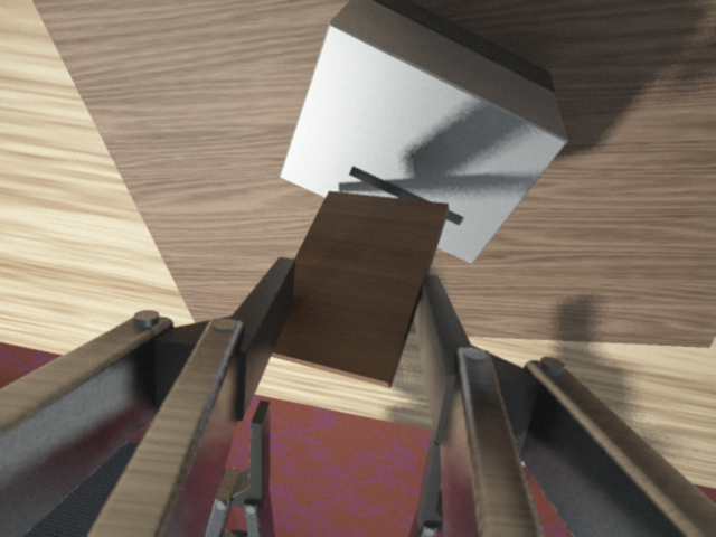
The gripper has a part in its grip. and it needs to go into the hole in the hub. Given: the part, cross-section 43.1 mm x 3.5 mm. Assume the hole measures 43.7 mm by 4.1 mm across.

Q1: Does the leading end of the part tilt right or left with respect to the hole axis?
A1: Right
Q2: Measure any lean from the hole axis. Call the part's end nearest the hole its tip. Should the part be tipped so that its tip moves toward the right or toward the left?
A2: Its tip should move toward the left.
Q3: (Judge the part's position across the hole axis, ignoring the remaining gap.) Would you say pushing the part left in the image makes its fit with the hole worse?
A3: Yes
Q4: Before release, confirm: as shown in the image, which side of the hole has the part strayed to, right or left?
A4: Left
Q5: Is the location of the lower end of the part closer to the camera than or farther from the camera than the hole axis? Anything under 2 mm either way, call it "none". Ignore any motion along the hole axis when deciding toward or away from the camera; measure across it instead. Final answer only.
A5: none
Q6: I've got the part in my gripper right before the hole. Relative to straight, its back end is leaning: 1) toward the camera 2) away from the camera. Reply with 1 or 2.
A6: 2
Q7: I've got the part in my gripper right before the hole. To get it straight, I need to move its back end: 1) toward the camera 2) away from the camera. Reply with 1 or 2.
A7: 1
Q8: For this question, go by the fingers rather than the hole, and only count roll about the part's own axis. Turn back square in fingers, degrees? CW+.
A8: +18°
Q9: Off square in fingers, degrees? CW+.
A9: -18°
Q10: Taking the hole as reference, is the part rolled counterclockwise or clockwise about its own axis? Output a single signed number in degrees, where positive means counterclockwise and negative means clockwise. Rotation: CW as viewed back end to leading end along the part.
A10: 31
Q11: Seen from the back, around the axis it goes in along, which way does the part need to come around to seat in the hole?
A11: Clockwise
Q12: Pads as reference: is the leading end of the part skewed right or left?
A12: Right
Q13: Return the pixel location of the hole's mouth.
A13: (407, 196)
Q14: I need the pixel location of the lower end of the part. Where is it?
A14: (386, 199)
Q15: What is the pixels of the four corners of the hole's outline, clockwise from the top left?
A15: (352, 165), (465, 217), (459, 225), (348, 174)
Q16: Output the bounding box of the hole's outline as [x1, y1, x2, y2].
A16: [348, 165, 465, 225]
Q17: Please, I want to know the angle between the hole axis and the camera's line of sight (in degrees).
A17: 32
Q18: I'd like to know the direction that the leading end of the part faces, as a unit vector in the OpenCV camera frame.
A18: [0.33, -0.81, 0.48]
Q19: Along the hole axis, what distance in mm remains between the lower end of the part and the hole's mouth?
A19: 7.5 mm
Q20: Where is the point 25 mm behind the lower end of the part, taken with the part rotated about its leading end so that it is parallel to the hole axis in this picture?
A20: (374, 243)
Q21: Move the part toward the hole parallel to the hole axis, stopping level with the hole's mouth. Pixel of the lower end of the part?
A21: (389, 188)
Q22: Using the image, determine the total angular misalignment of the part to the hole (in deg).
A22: 20
